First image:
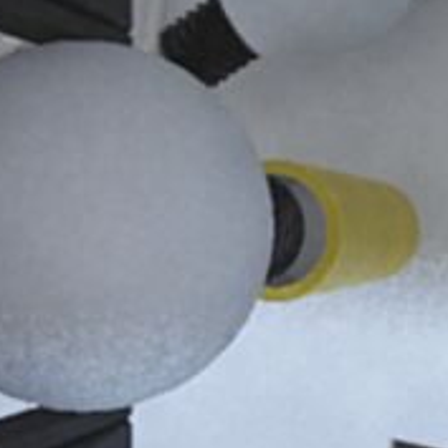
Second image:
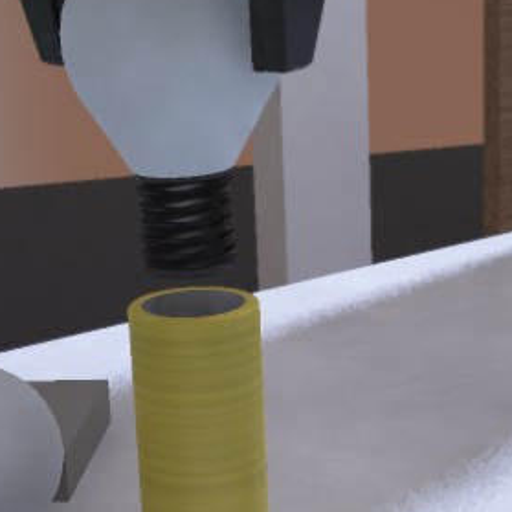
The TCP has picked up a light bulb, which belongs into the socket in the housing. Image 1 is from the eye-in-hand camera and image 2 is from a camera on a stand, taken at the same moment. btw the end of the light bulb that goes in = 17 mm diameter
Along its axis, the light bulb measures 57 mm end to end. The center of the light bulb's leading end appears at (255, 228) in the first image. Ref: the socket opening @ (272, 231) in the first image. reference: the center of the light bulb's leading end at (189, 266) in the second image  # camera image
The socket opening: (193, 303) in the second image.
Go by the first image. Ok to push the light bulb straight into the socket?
Yes. It's lined up and straight, so push it straight in.
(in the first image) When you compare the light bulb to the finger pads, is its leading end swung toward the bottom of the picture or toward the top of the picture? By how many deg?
0.0°
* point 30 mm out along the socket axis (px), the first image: (174, 231)
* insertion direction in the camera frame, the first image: [0.40, -0.03, 0.92]
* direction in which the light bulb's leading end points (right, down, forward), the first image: [0.42, -0.03, 0.91]
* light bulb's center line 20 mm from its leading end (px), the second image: (181, 149)
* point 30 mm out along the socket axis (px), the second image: (183, 127)
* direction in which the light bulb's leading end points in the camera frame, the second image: [0.06, 0.95, 0.31]
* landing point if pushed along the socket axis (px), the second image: (191, 303)
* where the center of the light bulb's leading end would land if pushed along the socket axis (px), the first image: (272, 228)
